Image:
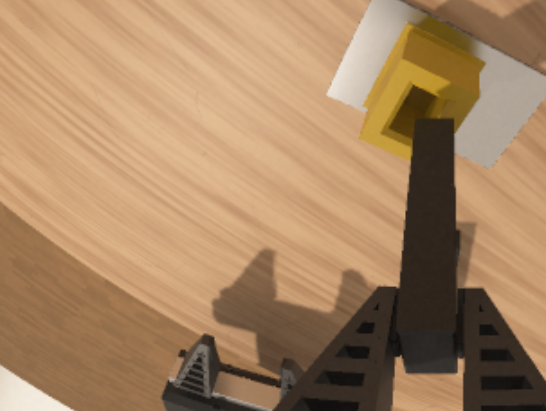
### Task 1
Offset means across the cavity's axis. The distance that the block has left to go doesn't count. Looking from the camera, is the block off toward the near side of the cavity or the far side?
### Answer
Far side
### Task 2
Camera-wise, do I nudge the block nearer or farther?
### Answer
nearer
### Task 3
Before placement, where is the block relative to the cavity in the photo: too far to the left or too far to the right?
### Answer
It's too far to the right.
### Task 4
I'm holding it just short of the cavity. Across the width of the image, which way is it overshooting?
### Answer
To the right.
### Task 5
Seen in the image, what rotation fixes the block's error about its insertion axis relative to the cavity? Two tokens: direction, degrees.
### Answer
clockwise 30
